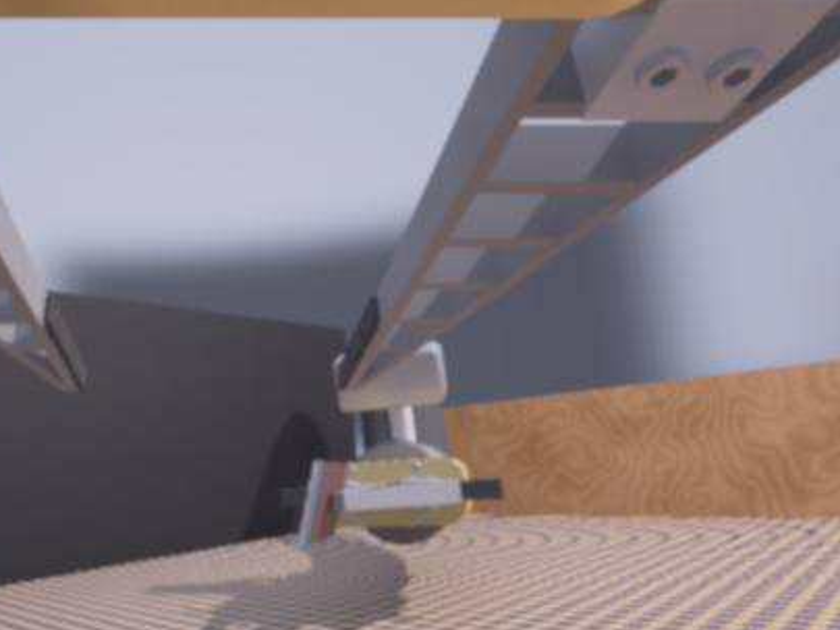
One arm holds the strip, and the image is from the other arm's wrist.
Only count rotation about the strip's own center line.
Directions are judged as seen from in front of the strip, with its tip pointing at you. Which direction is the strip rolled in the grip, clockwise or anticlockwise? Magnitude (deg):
Clockwise, 16°
